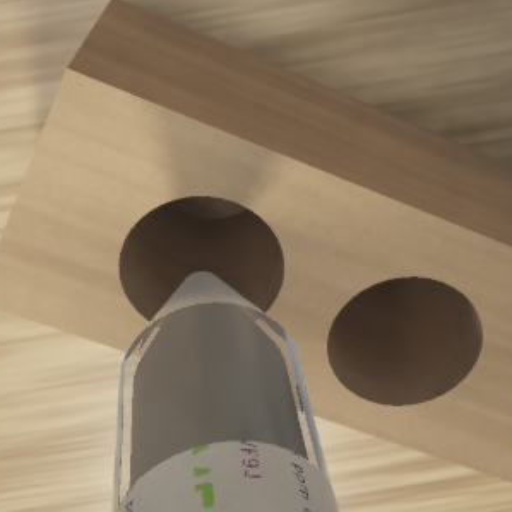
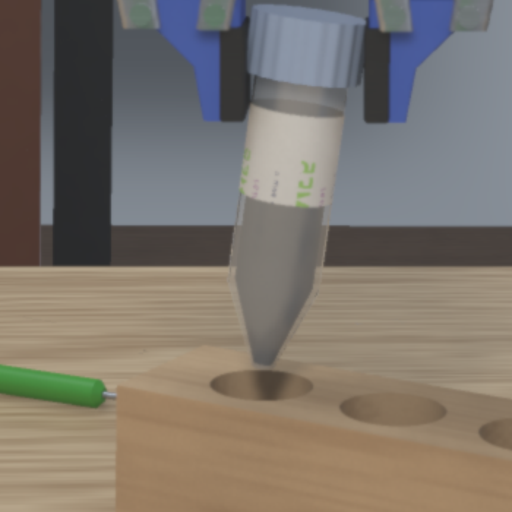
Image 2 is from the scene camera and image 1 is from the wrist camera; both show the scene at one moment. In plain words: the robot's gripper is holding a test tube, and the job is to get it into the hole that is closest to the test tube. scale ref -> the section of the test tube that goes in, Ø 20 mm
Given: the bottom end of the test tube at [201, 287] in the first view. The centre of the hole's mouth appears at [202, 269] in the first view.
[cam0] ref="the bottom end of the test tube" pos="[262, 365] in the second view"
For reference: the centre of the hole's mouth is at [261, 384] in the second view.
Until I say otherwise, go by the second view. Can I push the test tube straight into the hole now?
No. Swing the test tube's tail end 6 degrees to the left, pivoting on its tip. Then push it straight in.
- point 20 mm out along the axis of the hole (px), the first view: [193, 366]
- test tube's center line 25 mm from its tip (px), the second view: [277, 255]
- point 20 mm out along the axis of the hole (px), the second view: [263, 295]
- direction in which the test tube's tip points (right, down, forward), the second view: [-0.14, 0.98, 0.17]
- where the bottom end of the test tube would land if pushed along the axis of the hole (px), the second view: [262, 385]
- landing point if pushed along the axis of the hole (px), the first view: [202, 269]
